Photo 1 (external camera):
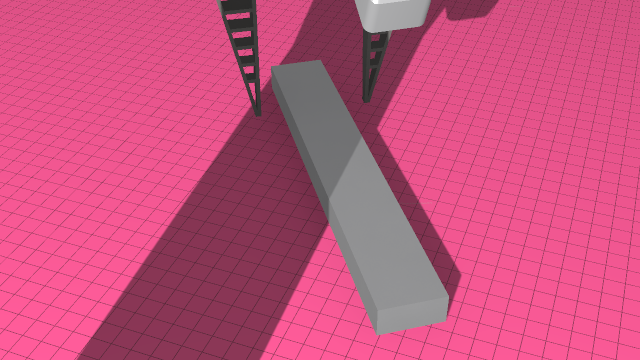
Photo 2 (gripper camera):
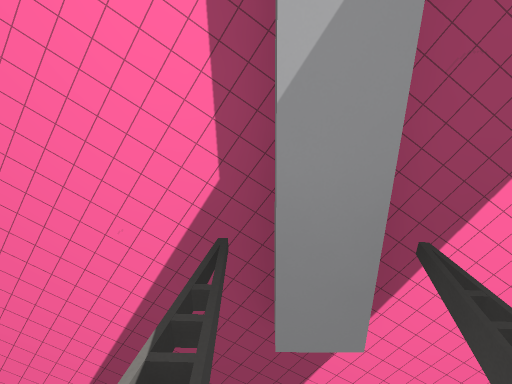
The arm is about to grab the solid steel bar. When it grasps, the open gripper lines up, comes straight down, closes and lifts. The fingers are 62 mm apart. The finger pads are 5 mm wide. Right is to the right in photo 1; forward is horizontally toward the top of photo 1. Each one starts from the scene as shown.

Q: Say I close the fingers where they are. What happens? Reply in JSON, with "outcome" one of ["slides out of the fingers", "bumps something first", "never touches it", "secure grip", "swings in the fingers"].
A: {"outcome": "swings in the fingers"}

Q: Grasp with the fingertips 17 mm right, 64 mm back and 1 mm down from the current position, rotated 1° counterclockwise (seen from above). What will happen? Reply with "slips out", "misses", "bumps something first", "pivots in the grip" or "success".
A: success

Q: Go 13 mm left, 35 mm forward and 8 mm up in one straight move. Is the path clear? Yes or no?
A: Yes

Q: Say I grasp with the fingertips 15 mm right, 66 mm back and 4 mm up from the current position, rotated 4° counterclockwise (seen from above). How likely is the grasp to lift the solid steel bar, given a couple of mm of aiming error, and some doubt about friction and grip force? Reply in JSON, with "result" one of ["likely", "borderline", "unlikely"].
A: {"result": "likely"}

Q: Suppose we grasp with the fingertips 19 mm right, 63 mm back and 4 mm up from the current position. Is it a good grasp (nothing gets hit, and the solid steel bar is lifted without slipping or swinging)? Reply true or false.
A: true

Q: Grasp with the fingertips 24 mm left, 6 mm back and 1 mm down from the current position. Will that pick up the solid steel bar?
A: No.

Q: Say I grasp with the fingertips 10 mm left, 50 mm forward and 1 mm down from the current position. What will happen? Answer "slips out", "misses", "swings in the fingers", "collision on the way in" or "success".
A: misses

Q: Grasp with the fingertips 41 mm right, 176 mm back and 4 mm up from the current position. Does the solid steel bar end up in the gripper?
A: No.

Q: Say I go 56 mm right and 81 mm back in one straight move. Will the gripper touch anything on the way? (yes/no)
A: yes

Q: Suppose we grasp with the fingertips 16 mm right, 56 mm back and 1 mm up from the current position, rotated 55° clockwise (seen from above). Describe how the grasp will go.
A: A finger hits the solid steel bar on the way in.

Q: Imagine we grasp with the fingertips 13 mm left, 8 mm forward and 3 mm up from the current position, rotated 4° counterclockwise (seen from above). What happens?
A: It swings in the fingers, since they grip too far from its center of mass.

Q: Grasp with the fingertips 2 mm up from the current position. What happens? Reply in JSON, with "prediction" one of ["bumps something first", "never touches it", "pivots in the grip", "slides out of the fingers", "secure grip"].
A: {"prediction": "pivots in the grip"}

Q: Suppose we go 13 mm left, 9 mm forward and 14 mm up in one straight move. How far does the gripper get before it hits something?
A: All the way
